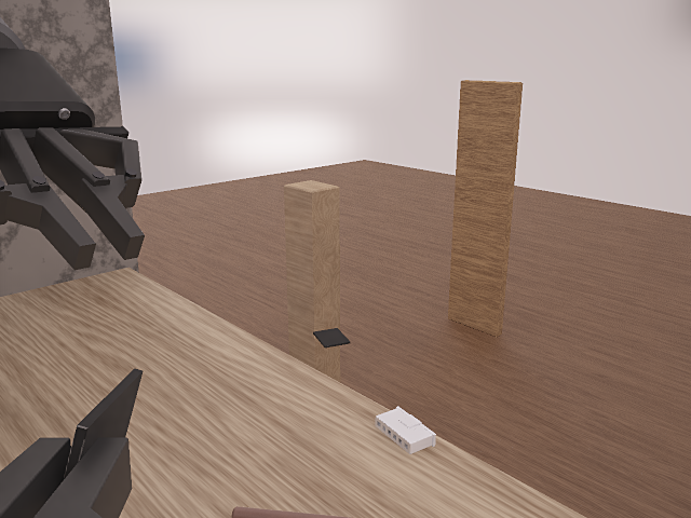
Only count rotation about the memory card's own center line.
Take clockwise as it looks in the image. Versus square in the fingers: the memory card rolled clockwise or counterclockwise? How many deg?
17 degrees clockwise
